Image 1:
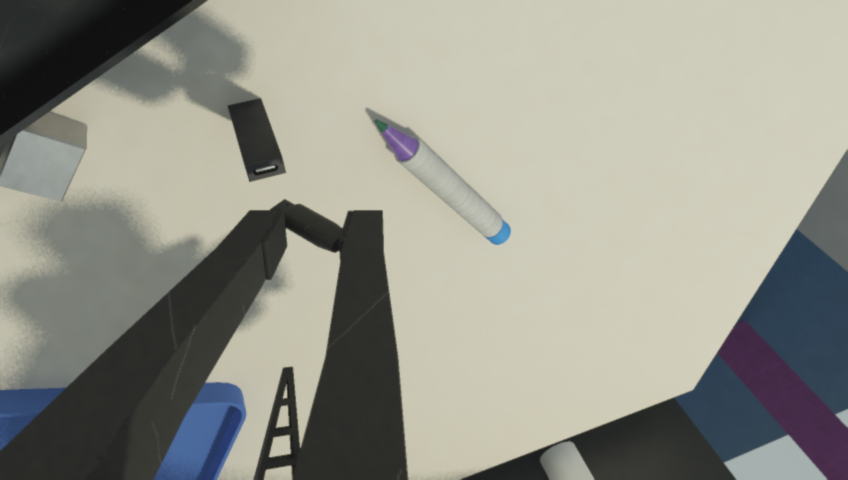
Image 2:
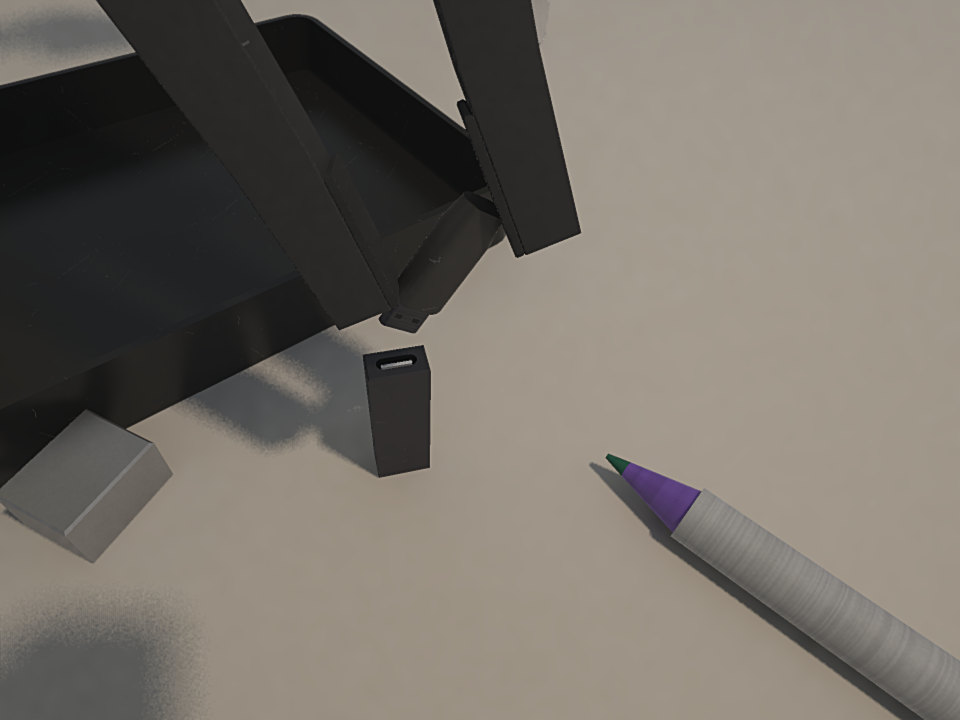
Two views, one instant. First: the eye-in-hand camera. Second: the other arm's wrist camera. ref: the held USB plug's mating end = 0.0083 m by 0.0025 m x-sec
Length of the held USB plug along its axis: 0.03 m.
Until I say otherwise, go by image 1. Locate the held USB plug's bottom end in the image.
(277, 206)
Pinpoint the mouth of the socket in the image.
(265, 170)
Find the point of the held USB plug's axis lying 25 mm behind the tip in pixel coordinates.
(329, 236)
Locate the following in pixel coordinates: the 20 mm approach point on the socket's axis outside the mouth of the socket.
(277, 205)
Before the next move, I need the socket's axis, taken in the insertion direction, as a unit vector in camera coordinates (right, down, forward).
[-0.36, -0.66, 0.66]
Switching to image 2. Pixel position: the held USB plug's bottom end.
(397, 325)
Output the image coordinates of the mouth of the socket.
(396, 361)
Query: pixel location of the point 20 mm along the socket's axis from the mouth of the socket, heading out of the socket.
(392, 295)
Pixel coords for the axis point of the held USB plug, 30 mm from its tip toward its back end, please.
(484, 205)
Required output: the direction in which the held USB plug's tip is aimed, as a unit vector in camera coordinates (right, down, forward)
[-0.55, 0.64, 0.54]
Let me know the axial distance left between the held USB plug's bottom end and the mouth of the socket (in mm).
16 mm
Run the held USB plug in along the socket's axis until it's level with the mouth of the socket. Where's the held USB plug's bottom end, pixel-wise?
(399, 376)
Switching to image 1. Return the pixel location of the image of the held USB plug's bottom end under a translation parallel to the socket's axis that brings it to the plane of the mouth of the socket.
(268, 178)
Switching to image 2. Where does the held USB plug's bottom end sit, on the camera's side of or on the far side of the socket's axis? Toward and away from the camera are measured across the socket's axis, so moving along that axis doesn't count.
Camera's side
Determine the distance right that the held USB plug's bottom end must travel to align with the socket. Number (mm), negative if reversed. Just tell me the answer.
-1
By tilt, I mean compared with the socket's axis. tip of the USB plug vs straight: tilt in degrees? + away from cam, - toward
-6.0°
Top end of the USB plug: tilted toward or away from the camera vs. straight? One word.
away
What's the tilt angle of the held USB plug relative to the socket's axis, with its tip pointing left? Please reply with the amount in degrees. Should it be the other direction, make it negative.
+30.6
